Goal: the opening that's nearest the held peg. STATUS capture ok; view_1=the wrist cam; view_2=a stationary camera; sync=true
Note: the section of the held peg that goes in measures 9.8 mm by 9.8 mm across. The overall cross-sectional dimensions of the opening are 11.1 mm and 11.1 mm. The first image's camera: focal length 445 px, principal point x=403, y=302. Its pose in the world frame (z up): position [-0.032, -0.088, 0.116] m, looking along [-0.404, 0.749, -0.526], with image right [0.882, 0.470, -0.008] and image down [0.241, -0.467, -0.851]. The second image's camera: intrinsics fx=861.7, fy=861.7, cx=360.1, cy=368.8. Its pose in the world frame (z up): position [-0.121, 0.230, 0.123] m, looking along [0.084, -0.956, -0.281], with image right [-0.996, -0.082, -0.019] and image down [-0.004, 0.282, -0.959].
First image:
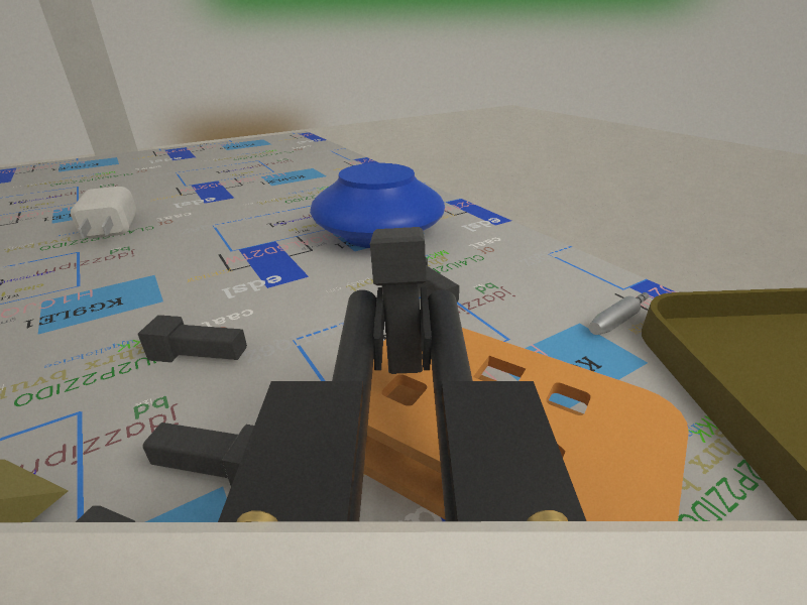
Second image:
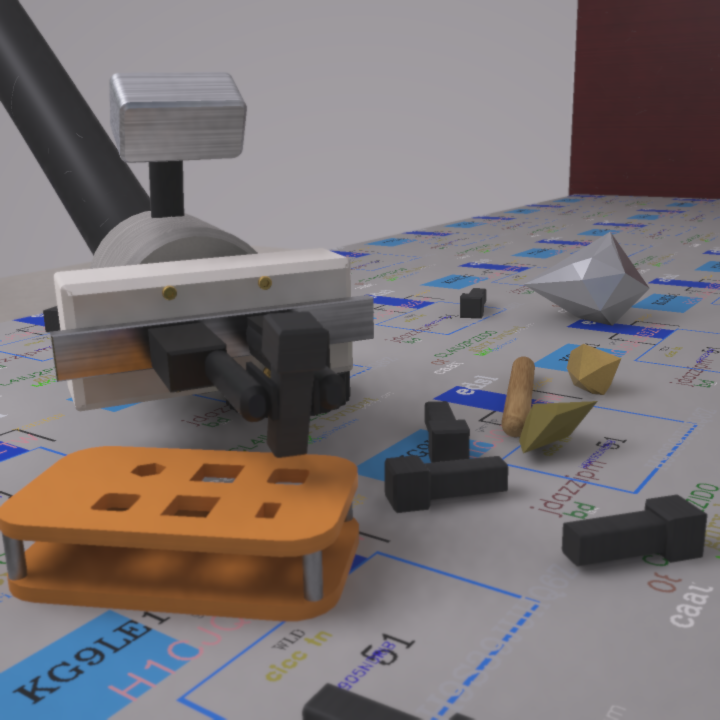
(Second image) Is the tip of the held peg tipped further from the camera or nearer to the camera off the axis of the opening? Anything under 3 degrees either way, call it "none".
further

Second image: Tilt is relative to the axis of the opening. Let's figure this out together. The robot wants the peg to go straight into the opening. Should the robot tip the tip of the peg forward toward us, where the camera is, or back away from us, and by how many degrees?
Forward toward us, 9 degrees.

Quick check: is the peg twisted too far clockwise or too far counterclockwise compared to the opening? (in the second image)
counterclockwise

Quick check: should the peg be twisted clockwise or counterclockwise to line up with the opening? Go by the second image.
clockwise

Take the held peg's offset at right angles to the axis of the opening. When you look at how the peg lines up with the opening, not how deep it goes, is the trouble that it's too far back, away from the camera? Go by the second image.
No

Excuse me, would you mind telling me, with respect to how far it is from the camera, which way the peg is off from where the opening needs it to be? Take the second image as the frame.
Too near the camera
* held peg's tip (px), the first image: x=405, y=364
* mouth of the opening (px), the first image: x=404, y=389
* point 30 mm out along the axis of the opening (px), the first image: x=403, y=305
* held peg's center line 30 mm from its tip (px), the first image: x=399, y=266
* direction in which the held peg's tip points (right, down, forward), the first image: [0.06, 0.93, 0.36]
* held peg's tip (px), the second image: x=286, y=447
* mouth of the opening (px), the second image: x=288, y=476
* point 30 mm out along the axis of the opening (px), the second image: x=284, y=377
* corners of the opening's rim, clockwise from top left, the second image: x=275, y=468, x=311, y=469, x=303, y=485, x=265, y=483
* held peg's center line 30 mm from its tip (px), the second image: x=293, y=352
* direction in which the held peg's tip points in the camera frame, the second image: [-0.10, 0.90, 0.42]
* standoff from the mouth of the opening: 9.2 mm
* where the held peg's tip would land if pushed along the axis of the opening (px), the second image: x=288, y=477
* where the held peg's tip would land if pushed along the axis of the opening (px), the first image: x=405, y=388
